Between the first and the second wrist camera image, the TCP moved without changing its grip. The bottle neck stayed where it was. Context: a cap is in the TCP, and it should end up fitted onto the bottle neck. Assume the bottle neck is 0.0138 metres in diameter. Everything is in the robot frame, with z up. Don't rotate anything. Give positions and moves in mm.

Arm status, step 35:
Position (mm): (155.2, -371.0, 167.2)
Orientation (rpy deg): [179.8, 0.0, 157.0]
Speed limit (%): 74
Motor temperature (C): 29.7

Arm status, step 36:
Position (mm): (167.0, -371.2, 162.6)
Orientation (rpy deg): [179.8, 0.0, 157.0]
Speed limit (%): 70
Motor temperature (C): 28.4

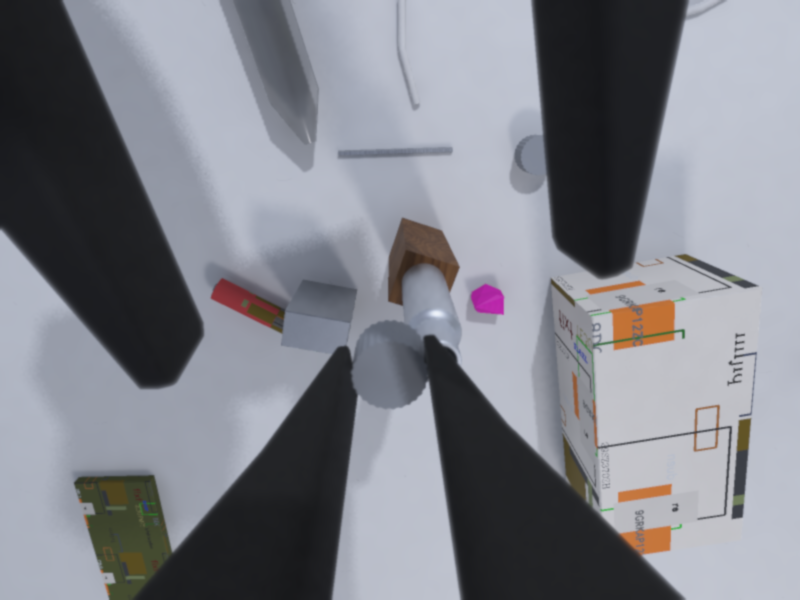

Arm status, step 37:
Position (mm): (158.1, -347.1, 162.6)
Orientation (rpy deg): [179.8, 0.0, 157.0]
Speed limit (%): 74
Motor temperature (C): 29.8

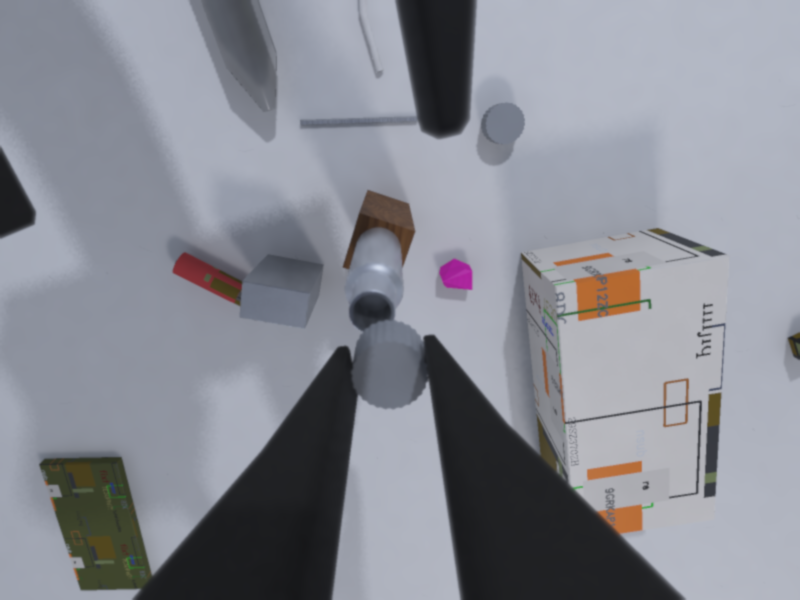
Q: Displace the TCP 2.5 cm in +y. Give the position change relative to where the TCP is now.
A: (0.0, 25.0, 0.0)
